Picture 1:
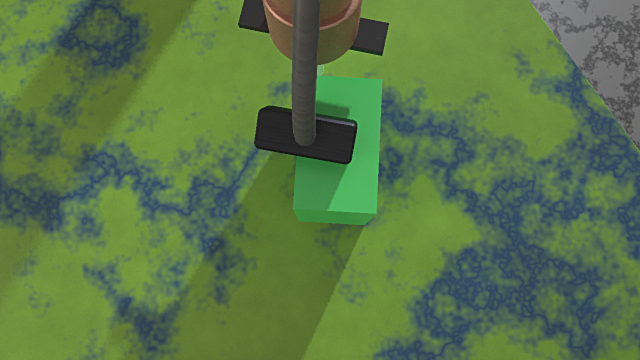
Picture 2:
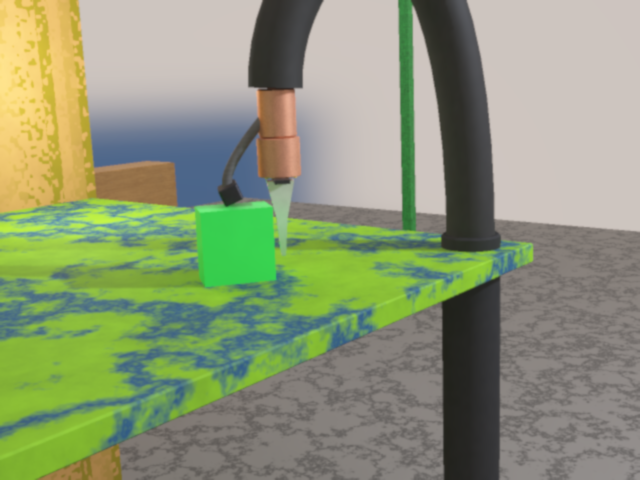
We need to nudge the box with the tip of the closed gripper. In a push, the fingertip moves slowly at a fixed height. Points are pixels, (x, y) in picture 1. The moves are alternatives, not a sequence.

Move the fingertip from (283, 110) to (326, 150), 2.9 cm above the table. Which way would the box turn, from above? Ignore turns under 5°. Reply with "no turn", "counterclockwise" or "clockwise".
clockwise

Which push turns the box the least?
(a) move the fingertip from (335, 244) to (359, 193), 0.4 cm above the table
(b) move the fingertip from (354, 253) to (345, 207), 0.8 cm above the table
(b)
